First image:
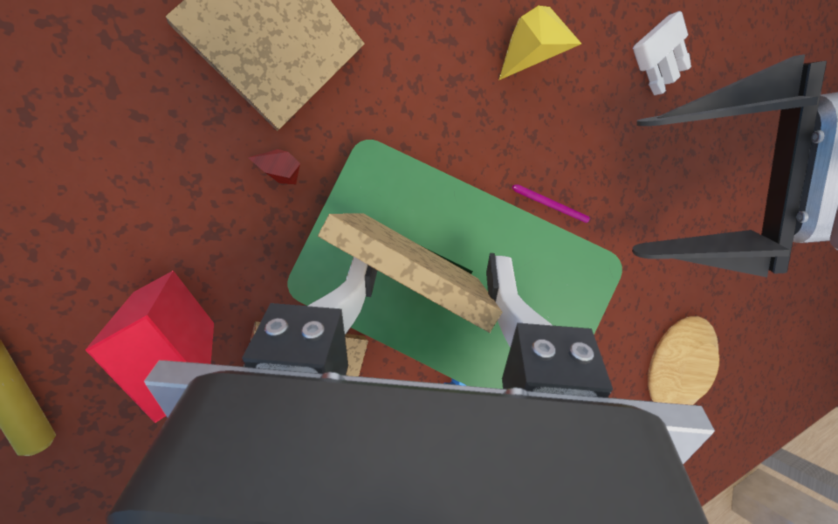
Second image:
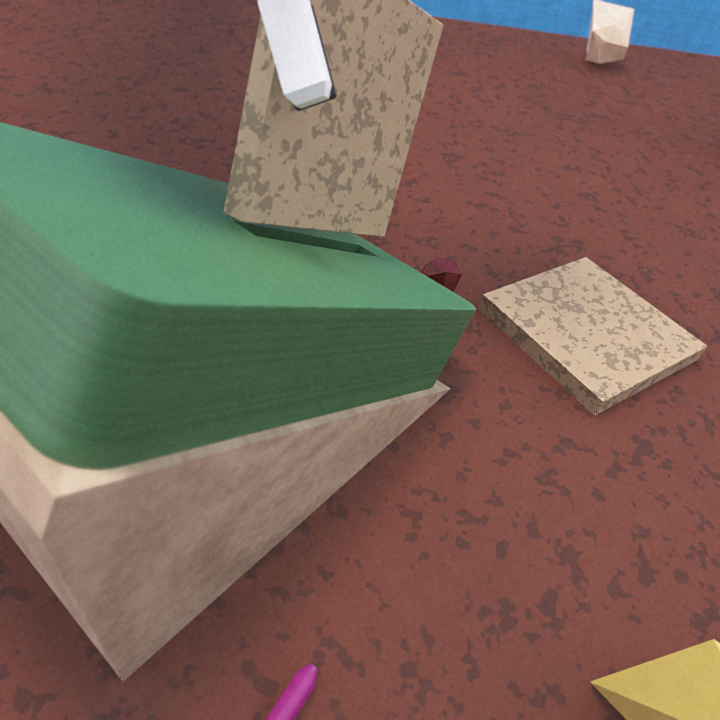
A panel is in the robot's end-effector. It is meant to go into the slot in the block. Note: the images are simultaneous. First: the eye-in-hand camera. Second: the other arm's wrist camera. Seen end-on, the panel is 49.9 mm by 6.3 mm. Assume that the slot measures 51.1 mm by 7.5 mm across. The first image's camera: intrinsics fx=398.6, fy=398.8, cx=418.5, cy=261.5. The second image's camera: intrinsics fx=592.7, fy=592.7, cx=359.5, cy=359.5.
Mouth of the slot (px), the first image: [409, 250]
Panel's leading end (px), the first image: [417, 253]
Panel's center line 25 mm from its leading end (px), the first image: [414, 261]
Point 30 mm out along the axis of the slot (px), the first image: [404, 243]
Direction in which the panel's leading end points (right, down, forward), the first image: [0.03, -0.12, 0.99]
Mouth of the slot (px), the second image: [315, 241]
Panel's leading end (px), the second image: [314, 226]
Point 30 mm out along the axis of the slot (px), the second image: [368, 120]
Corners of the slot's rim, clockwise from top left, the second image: [231, 220], [359, 244], [379, 257], [255, 236]
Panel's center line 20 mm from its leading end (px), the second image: [335, 139]
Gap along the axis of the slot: 3.4 mm
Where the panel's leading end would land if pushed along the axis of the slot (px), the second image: [308, 240]
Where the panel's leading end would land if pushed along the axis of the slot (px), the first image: [417, 254]
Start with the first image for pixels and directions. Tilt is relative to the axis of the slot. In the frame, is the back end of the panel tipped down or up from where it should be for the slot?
down
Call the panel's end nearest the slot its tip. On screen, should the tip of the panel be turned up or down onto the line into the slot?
down
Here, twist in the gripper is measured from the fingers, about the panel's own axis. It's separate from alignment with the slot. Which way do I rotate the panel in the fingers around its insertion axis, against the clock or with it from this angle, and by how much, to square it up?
Against the clock, 26°
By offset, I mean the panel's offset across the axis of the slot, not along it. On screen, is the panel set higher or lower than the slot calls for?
lower
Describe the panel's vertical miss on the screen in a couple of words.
Too far down
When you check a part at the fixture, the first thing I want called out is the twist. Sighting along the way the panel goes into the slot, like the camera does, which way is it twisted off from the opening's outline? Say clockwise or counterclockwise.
clockwise
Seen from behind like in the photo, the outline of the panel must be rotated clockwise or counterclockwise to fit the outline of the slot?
counterclockwise
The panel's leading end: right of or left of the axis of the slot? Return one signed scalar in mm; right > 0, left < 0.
3.1
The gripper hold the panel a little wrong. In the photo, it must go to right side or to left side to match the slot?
Left side
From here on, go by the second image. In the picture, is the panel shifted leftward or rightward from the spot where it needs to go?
It's shifted leftward.
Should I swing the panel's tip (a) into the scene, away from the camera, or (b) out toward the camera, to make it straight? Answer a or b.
a
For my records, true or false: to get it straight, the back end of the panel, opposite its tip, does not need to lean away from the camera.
True
